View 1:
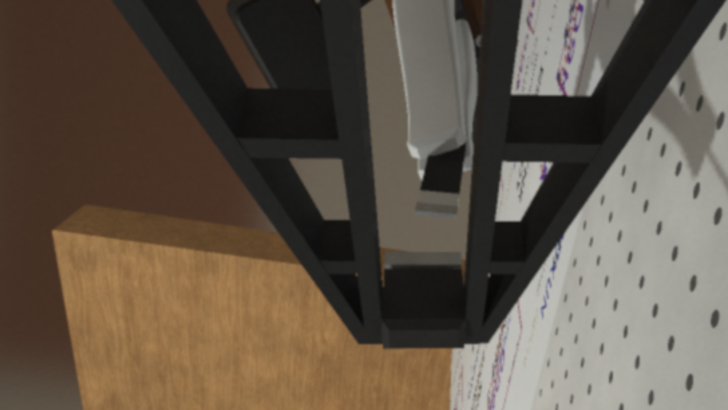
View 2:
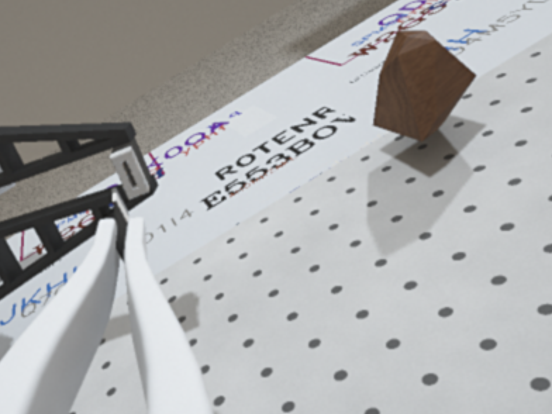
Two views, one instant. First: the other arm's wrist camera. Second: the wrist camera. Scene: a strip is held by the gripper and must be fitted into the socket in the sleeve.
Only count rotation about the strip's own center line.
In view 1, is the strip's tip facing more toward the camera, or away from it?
toward

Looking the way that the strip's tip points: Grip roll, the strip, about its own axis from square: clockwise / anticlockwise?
anticlockwise

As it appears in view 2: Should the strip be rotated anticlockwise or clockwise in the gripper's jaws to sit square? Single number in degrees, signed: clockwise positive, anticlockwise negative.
21

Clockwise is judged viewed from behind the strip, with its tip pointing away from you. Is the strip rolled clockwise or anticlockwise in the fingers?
anticlockwise

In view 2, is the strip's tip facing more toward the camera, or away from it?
away

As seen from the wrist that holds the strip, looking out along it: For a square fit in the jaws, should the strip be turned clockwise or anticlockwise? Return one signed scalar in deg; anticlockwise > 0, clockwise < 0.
-21
